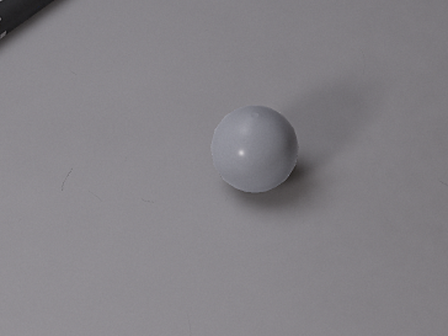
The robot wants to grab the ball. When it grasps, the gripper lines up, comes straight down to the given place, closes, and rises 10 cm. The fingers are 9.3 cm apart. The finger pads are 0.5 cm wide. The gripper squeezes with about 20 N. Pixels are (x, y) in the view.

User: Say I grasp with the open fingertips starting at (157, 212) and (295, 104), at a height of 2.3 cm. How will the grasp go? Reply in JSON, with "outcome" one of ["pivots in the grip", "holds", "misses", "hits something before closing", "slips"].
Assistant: {"outcome": "holds"}
